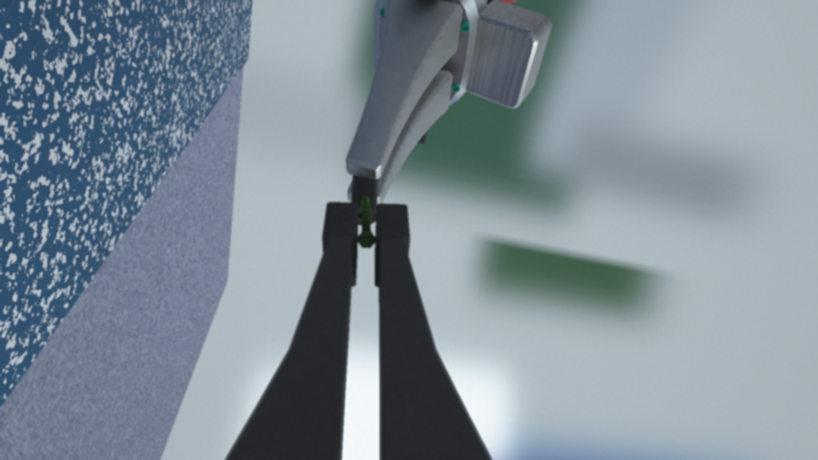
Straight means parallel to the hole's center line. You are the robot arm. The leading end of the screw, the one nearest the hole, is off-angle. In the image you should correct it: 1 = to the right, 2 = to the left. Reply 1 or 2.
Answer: 1

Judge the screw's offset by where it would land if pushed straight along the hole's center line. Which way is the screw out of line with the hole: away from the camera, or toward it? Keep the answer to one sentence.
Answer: It is out of line toward the camera.

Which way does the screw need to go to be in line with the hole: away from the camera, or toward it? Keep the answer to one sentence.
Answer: It needs to go away from the camera.

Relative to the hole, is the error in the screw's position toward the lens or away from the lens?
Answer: Toward the lens

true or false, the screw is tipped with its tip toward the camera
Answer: false
